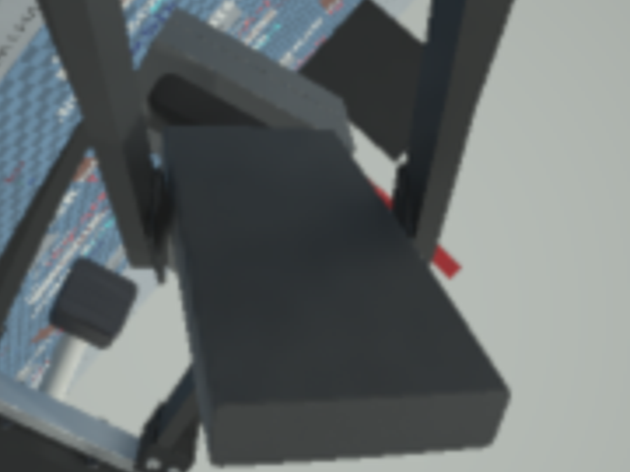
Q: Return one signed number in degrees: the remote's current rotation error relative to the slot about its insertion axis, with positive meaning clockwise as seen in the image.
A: -25

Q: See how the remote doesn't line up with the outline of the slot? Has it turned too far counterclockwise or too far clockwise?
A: counterclockwise

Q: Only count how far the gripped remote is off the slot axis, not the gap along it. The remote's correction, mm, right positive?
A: -5.0 mm

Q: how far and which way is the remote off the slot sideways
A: 5.0 mm right

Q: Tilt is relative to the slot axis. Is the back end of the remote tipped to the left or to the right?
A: right

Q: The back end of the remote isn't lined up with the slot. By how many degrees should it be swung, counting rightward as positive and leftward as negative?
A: -11°

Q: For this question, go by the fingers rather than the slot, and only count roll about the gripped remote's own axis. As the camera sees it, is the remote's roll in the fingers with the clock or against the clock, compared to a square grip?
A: with the clock

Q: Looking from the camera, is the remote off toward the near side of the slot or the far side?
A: Near side

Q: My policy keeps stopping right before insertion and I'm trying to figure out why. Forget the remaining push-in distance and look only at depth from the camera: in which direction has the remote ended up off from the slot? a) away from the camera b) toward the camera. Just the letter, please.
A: b

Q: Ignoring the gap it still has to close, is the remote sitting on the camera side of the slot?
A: Yes
